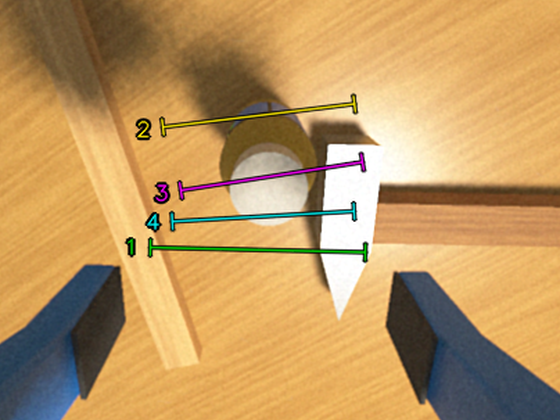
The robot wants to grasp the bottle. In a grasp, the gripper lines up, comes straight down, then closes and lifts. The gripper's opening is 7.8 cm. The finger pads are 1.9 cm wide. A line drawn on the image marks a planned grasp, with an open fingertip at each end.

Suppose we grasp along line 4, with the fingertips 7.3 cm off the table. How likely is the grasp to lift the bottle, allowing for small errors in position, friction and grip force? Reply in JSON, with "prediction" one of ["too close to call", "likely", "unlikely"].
{"prediction": "unlikely"}
